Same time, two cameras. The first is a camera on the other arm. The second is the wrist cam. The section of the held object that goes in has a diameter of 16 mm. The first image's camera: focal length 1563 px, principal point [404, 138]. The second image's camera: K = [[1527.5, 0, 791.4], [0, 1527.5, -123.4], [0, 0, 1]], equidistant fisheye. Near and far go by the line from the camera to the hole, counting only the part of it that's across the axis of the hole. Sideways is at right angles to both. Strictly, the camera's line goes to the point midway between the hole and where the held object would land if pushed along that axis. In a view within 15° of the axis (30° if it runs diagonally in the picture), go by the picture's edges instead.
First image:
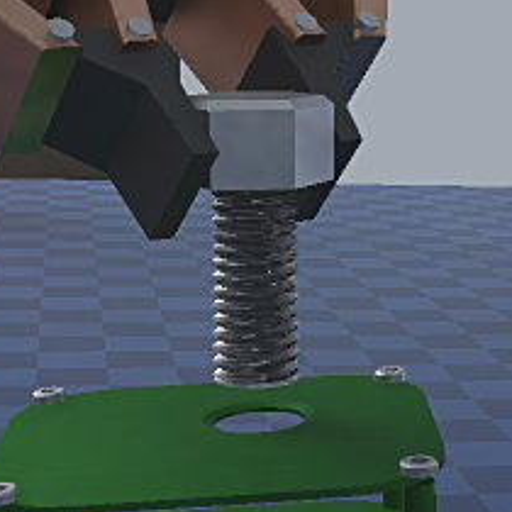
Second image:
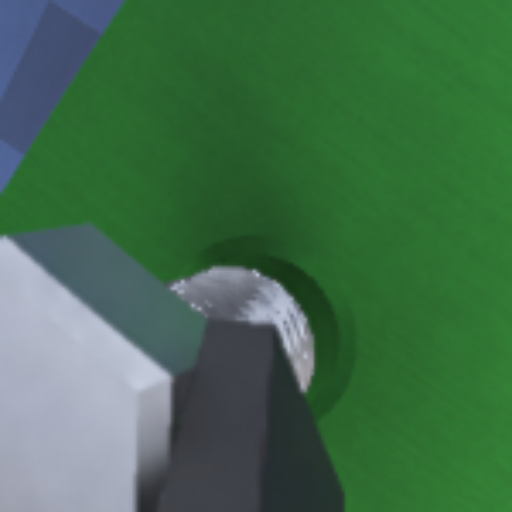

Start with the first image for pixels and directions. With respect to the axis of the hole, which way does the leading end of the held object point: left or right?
left
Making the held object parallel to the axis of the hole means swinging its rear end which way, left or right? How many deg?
left, 2°
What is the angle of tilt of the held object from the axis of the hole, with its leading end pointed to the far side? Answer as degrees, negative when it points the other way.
0
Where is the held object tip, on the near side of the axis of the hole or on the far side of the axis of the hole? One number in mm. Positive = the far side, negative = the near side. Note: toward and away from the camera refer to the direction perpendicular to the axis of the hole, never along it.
0
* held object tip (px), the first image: [256, 380]
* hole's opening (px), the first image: [259, 416]
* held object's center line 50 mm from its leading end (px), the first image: [252, 105]
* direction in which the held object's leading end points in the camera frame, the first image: [0.01, 1.00, 0.10]
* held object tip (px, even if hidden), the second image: [240, 346]
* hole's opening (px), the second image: [258, 336]
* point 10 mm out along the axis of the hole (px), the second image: [228, 352]
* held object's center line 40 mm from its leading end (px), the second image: [60, 423]
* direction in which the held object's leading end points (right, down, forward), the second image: [-0.02, 0.15, 0.99]
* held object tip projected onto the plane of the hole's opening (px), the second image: [259, 336]
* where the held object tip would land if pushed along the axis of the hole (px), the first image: [258, 416]
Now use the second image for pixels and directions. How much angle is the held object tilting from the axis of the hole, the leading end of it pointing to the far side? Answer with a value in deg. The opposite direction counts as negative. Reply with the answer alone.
-1
